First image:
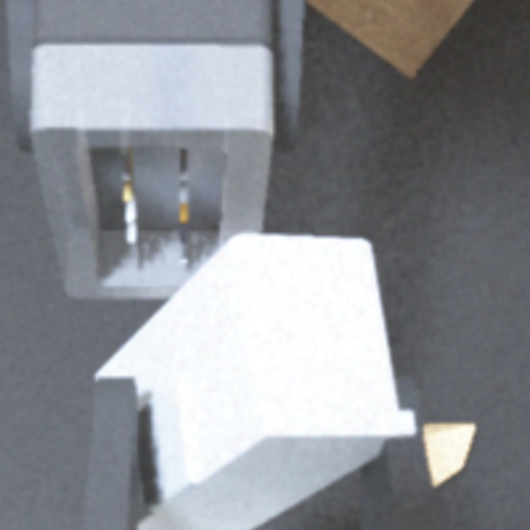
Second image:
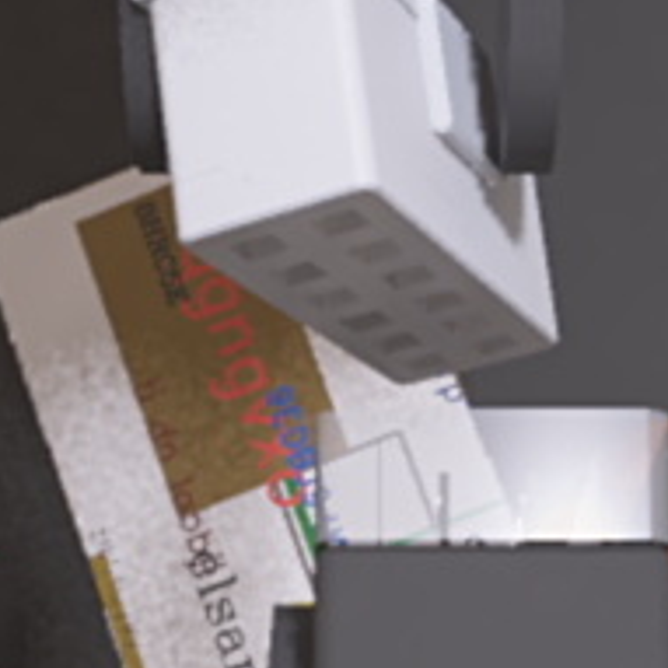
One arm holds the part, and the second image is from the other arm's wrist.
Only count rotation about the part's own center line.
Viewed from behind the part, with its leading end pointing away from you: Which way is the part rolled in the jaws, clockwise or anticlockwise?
Clockwise

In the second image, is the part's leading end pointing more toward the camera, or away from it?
Toward

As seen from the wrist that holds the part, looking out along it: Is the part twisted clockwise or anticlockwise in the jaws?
Clockwise
